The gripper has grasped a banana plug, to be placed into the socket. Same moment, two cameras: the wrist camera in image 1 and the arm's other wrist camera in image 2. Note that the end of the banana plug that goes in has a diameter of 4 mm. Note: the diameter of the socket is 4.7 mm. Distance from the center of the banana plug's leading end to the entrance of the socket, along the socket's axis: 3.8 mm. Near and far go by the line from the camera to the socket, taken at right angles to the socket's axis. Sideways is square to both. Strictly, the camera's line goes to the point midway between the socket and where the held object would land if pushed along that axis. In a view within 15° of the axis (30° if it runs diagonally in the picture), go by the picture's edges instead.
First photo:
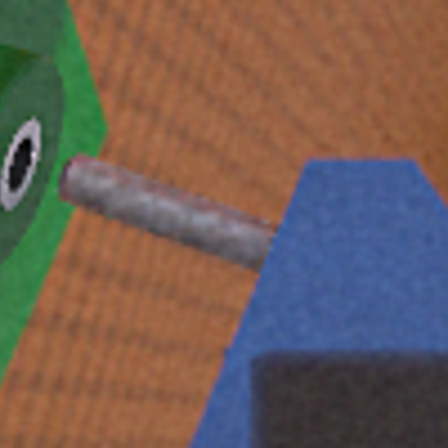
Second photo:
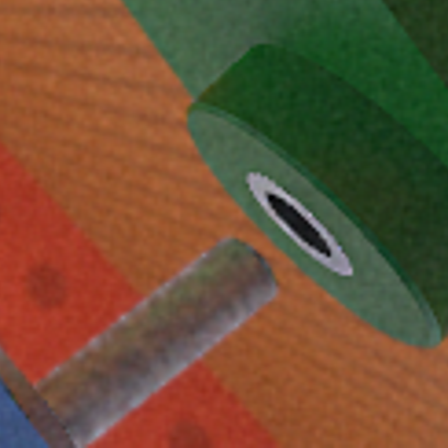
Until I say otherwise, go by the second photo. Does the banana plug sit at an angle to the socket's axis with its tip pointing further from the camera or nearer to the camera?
further
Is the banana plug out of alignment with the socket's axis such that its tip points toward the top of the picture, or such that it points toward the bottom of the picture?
down
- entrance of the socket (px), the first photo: [20, 163]
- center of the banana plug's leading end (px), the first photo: [64, 174]
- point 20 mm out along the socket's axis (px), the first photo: [256, 234]
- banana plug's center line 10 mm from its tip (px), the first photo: [181, 217]
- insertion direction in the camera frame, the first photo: [-0.94, -0.22, 0.26]
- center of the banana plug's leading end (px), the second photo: [257, 260]
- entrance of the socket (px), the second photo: [298, 223]
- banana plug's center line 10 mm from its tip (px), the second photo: [142, 350]
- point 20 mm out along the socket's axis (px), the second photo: [81, 430]
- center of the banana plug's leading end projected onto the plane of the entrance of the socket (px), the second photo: [296, 222]
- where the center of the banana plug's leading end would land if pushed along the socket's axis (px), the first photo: [20, 161]
